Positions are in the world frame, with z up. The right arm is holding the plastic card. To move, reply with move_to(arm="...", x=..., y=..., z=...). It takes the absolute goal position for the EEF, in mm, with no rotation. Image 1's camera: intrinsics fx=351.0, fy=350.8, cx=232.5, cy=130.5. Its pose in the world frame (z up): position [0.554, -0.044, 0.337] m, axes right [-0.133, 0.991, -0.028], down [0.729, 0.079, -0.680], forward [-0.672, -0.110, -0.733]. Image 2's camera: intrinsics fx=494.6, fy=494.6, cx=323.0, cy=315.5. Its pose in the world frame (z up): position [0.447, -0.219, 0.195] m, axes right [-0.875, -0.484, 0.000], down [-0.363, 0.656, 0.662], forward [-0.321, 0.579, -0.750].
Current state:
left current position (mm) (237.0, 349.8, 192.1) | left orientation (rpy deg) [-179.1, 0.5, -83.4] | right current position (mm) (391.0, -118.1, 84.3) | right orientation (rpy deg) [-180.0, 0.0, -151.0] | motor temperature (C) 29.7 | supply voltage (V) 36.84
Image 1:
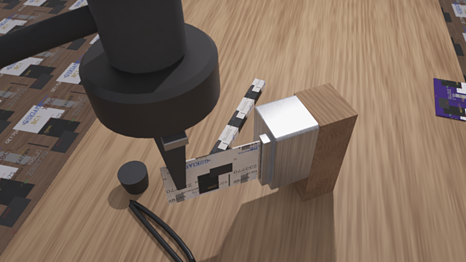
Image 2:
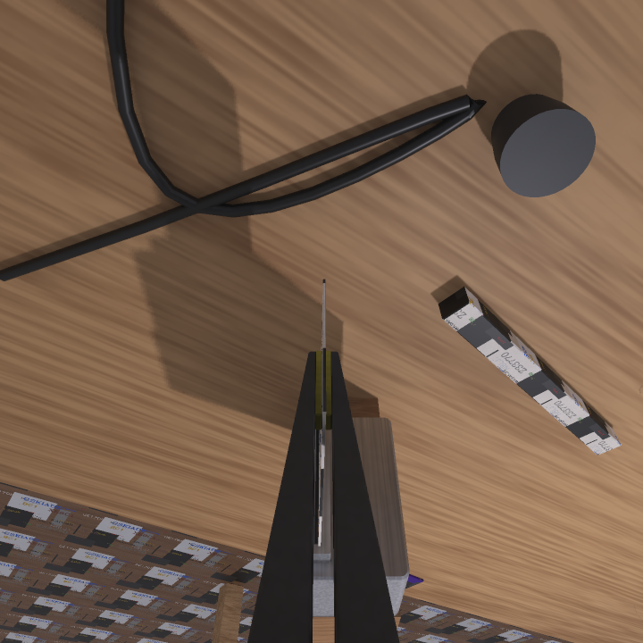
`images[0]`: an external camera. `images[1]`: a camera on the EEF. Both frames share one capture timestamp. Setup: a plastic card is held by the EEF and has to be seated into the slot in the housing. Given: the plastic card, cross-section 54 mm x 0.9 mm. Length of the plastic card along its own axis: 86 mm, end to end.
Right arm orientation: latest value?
[-180.0, 0.0, -151.0]
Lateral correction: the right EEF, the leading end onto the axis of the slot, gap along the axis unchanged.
move_to(arm="right", x=391.8, y=-117.7, z=81.9)
